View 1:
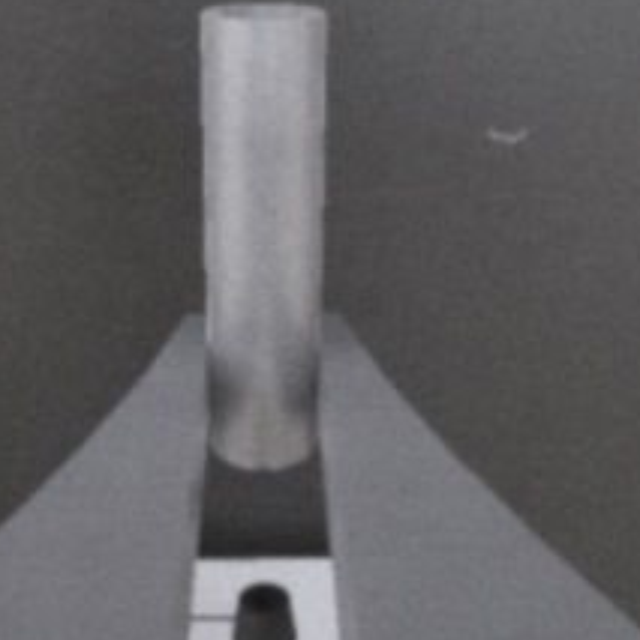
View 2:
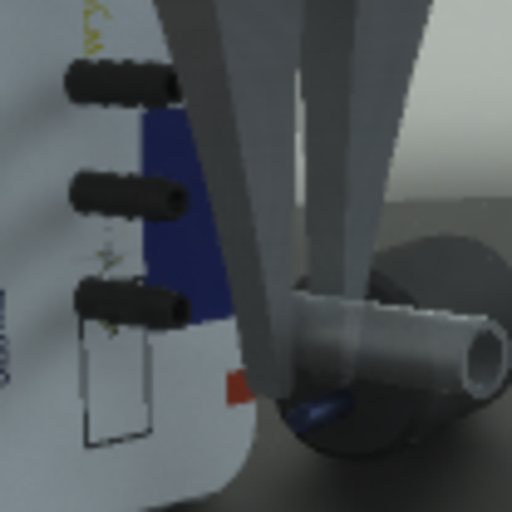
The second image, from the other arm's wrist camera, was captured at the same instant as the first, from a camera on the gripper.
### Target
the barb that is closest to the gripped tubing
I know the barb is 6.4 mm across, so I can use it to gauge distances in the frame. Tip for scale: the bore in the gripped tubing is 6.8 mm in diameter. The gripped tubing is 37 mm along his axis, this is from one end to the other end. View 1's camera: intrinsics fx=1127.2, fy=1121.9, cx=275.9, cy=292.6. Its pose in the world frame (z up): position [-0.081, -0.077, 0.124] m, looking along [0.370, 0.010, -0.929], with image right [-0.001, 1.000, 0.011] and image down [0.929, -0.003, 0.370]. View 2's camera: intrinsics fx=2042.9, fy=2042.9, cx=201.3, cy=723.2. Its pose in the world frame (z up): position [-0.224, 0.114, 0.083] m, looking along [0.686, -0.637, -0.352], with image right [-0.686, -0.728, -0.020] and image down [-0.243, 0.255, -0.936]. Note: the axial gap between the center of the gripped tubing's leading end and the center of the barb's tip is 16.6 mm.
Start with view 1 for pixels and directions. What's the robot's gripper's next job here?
It's lined up and straight, so slide it straight on.
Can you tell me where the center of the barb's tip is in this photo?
(264, 598)
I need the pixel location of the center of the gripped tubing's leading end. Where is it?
(263, 442)
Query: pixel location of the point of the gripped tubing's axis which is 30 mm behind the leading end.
(263, 107)
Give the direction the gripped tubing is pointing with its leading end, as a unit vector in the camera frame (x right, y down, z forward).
[0.00, 0.93, 0.37]
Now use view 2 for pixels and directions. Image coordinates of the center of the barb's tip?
(179, 312)
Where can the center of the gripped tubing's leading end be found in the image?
(264, 325)
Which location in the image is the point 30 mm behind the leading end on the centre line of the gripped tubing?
(438, 352)
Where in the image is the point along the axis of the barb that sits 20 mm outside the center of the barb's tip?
(283, 328)
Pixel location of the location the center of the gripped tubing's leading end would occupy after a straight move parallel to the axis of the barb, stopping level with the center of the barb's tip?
(179, 312)
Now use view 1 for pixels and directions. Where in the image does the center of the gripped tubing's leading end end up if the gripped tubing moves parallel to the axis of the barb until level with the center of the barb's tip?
(264, 598)
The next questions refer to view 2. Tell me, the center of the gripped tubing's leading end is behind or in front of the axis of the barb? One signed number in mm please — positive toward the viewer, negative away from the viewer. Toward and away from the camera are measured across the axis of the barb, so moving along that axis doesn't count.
0
